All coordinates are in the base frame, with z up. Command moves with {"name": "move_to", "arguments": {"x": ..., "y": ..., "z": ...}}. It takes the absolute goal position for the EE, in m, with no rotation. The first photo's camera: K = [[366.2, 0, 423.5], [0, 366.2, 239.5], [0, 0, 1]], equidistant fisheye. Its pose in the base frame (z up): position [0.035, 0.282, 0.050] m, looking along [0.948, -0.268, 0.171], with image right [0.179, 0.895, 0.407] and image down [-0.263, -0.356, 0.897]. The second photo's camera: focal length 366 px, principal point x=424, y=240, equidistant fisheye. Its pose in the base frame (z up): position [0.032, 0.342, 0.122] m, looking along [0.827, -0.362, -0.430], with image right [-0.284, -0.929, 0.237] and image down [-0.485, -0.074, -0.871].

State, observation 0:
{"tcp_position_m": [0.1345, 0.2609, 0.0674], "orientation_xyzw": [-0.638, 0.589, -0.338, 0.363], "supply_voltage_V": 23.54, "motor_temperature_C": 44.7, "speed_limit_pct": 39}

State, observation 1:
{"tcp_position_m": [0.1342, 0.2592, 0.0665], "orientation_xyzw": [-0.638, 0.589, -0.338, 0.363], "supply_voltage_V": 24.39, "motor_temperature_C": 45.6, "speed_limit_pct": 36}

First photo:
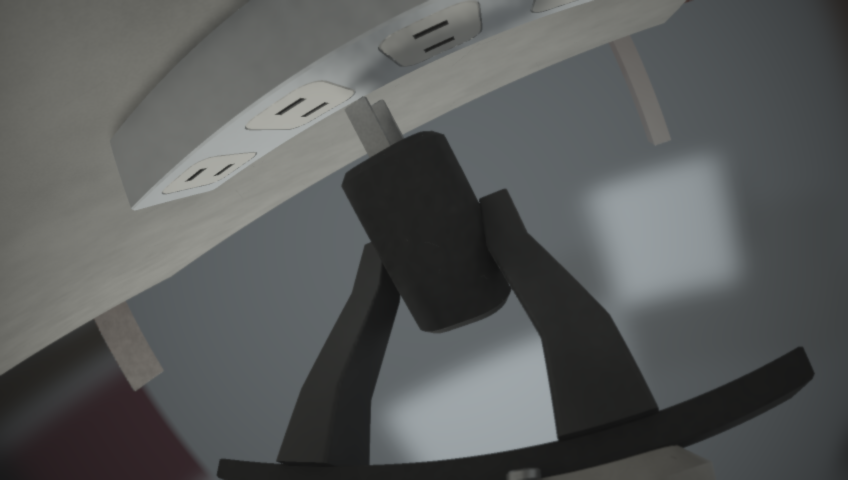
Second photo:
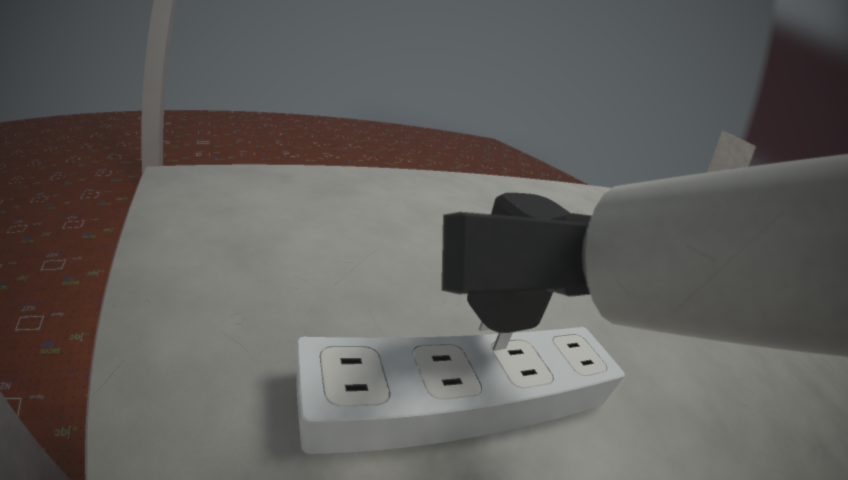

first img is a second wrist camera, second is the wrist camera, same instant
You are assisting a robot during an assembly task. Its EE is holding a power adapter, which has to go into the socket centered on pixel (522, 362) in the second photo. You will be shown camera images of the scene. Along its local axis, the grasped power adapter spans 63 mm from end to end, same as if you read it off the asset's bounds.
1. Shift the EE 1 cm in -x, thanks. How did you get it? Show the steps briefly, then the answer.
Now at [0.1342, 0.2592, 0.0665]
Move by [-0.0100, 0.0000, 0.0000]
x: 0.1342 - 0.0100 = 0.1242
y: 0.2592 + 0.0000 = 0.2592
z: 0.0665 + 0.0000 = 0.0665
Answer: {"name": "move_to", "arguments": {"x": 0.1242, "y": 0.2592, "z": 0.0665}}
